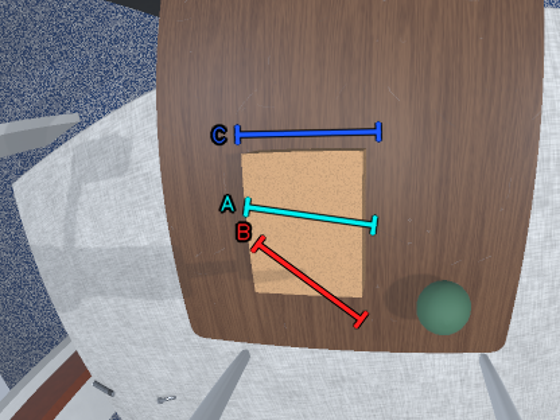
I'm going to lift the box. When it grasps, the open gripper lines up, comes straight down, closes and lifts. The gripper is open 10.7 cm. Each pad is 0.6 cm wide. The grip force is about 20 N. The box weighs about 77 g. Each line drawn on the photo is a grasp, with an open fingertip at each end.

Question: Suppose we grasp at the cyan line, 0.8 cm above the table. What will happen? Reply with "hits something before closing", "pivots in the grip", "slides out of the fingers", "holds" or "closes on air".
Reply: holds
